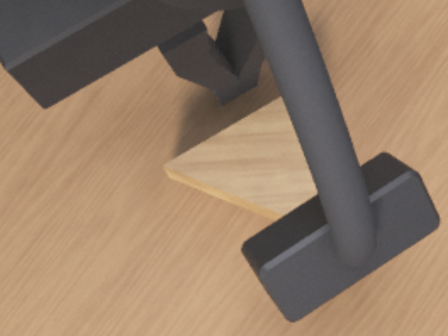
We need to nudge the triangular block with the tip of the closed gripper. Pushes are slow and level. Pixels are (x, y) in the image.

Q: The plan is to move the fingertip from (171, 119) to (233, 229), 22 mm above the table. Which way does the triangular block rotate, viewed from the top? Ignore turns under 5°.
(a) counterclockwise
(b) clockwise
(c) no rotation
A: a
